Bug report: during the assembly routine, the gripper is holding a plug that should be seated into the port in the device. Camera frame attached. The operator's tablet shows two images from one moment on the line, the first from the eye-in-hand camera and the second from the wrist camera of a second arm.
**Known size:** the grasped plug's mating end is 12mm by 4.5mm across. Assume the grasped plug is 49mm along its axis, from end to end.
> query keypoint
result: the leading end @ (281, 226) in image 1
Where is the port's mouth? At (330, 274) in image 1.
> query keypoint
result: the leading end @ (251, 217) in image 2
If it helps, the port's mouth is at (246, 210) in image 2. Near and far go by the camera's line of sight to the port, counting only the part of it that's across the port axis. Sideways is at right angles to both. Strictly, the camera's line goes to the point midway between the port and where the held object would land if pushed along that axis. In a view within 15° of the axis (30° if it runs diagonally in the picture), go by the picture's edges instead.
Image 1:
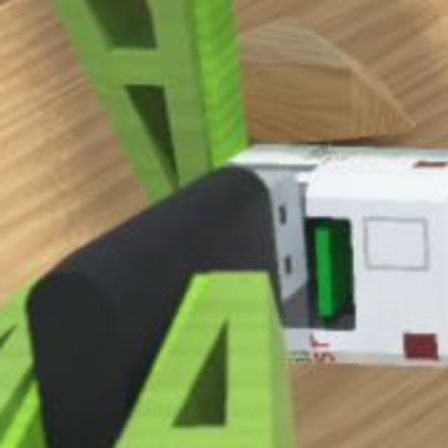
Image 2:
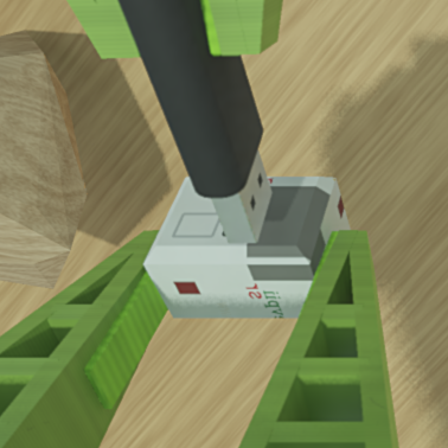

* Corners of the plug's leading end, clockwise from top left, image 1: (254, 170), (297, 169), (308, 281), (266, 281)
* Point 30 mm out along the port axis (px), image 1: (242, 363)
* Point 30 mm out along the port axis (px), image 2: (186, 59)
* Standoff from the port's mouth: 4.2 mm
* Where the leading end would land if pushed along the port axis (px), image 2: (258, 236)
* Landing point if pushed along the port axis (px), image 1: (293, 216)
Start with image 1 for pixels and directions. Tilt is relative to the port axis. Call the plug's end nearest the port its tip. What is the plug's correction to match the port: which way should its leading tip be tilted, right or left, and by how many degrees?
Left, 2 degrees
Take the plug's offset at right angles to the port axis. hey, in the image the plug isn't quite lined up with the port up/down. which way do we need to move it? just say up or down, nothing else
down
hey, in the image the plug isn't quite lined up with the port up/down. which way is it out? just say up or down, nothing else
up
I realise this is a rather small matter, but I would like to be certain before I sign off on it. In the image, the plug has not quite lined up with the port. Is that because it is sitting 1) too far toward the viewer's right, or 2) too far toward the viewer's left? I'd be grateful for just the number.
2
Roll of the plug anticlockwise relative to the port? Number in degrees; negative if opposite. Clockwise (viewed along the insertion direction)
3
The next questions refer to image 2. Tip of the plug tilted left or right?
Left
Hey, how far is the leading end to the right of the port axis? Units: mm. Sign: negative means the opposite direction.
0.2
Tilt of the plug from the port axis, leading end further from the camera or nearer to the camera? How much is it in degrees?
1° further
